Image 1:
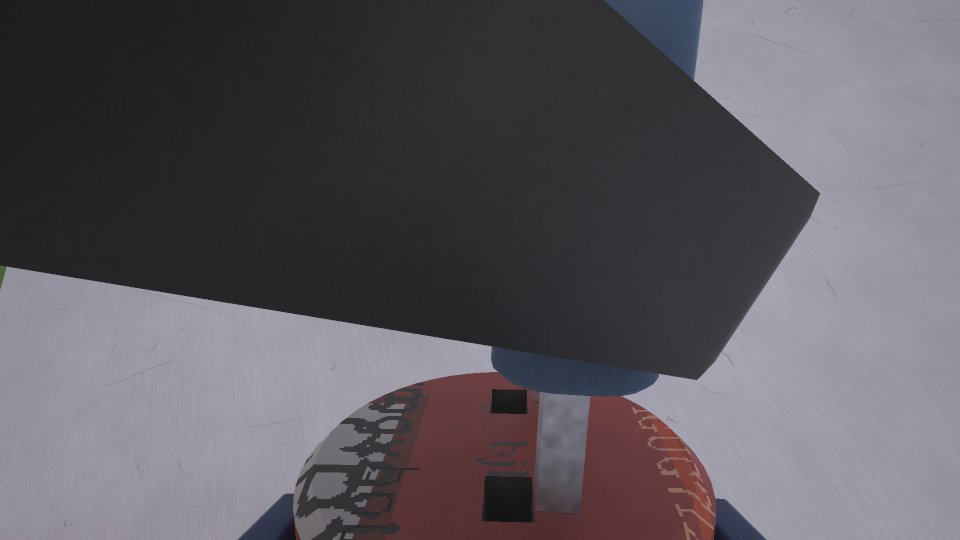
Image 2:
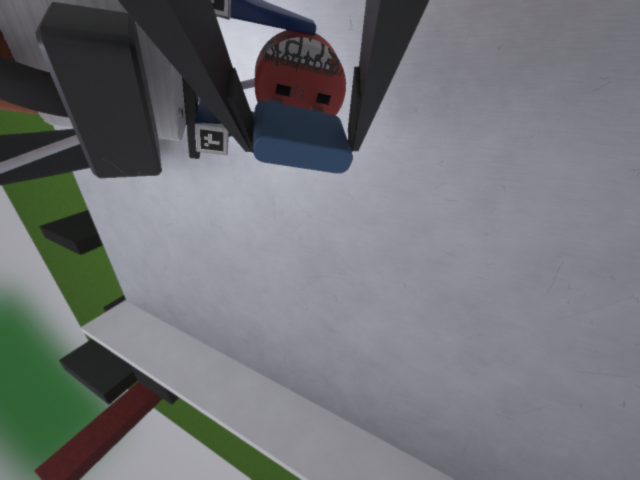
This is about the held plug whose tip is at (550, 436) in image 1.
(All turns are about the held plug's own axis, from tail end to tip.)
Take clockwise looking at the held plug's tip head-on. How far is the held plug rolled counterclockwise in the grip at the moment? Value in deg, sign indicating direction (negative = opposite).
+17.3
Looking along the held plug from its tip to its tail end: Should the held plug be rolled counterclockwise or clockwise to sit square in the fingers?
Clockwise
